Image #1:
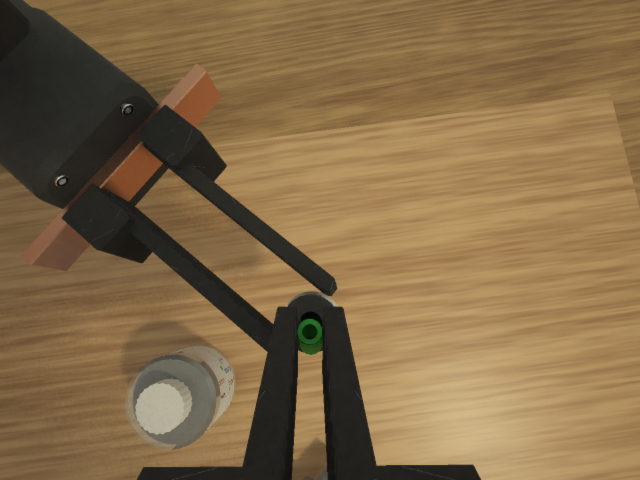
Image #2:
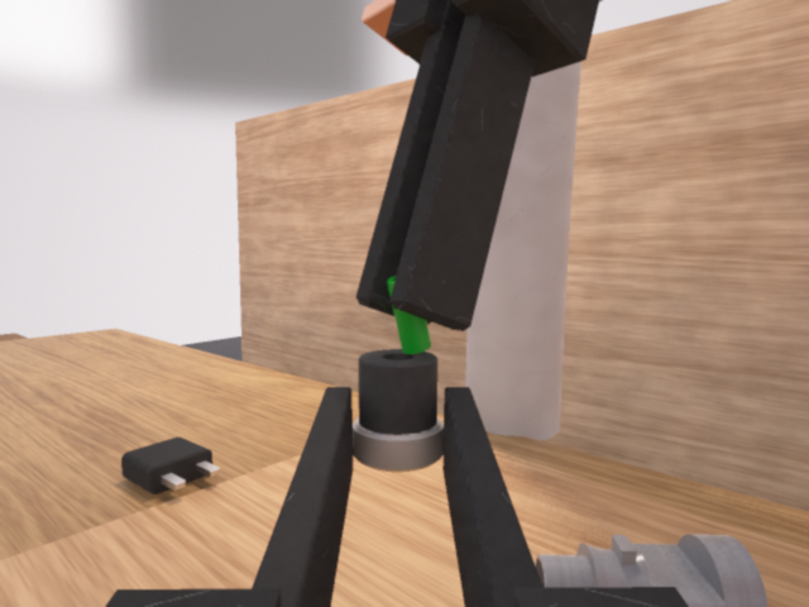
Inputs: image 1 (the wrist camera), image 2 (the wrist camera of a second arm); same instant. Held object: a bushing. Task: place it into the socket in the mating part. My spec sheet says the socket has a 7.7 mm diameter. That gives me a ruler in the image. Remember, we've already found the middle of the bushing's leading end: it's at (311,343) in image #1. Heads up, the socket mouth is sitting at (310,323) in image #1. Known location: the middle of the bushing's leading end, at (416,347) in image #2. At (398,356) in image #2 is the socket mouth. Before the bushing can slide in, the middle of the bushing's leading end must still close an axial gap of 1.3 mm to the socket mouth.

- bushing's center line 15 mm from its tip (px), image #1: (310,333)
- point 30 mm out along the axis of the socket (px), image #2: (397,228)
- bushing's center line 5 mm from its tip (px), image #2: (412,328)
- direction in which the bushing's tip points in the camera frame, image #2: [0.20, 0.94, 0.27]
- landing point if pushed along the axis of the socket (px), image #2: (416,353)
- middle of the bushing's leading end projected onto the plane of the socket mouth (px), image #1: (311,342)
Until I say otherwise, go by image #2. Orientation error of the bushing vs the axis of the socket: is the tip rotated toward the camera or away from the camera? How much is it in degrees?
away, 9.4°
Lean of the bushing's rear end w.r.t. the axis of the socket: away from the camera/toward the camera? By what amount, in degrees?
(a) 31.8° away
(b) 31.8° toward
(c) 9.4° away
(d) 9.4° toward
d
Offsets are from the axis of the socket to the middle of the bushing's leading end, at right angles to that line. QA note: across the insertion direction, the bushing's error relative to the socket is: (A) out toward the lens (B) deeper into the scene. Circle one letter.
B
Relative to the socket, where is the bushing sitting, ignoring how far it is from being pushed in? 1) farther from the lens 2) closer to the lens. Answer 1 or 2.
1
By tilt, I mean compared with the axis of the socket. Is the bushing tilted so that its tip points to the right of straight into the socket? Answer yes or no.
yes
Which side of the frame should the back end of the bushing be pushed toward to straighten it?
Right
